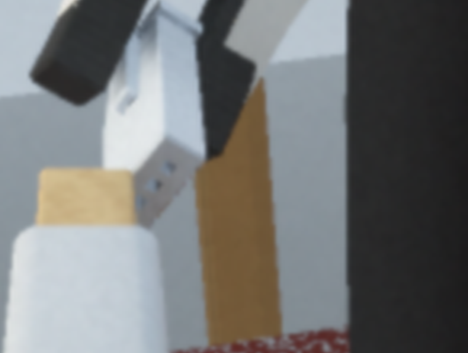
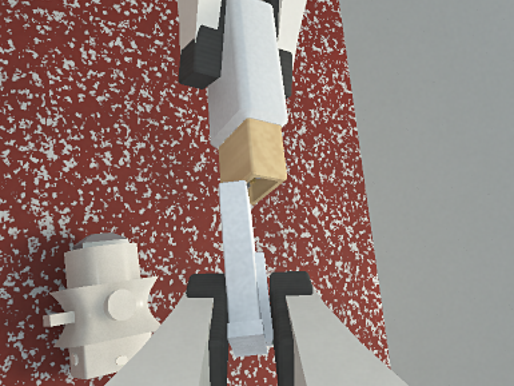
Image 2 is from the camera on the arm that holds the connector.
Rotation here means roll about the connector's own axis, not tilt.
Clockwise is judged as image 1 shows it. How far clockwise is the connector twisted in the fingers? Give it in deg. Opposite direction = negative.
4
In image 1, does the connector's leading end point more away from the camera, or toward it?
toward
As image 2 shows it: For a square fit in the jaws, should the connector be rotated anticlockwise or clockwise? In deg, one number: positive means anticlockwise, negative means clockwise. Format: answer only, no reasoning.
-4
